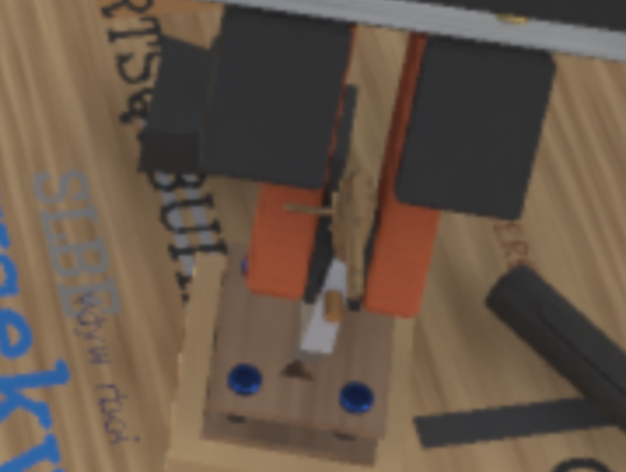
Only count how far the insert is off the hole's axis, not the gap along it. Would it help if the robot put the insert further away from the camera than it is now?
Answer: No
